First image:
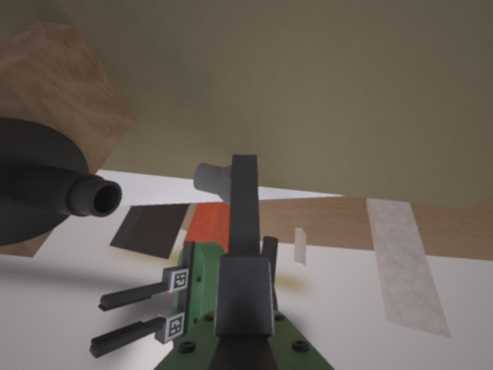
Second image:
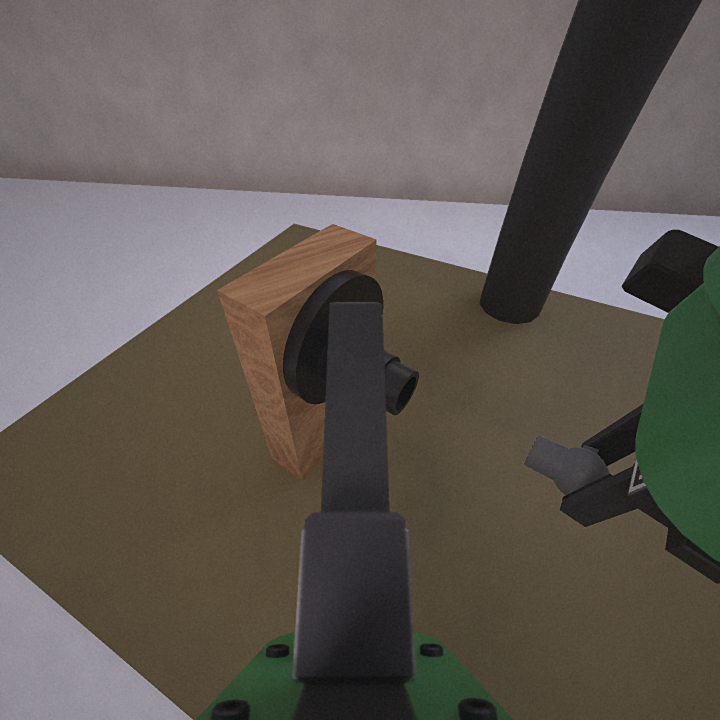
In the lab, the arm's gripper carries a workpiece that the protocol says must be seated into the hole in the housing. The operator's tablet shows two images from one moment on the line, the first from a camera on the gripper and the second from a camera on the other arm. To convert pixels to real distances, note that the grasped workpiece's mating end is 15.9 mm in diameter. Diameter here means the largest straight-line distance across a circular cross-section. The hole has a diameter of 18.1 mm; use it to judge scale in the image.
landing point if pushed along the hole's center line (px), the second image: x=422, y=391
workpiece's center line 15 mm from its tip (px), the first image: x=224, y=182
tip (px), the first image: x=199, y=176
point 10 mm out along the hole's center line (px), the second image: x=424, y=403
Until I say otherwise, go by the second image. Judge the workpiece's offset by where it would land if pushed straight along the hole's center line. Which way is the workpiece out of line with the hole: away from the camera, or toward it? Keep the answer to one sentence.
It is out of line away from the camera.
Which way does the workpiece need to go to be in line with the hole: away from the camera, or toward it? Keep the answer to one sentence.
It needs to go toward the camera.
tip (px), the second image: x=530, y=449
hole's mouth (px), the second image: x=406, y=393
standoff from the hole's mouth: 58.9 mm
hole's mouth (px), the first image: x=107, y=199
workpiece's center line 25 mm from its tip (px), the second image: x=588, y=477
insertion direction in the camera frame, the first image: [-0.98, -0.18, 0.06]
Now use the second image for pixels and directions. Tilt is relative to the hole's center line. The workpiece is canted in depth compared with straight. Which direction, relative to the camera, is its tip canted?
Away from the camera
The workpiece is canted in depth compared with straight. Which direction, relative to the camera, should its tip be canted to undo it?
Toward the camera
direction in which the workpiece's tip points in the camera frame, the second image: [-0.80, -0.39, 0.45]
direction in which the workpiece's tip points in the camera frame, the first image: [-0.97, -0.23, 0.09]
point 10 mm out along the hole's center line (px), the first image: x=122, y=201
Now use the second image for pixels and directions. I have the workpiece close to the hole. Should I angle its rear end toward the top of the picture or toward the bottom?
Bottom
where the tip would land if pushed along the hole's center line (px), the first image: x=102, y=158
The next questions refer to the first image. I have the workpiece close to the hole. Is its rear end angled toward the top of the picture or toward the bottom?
Bottom
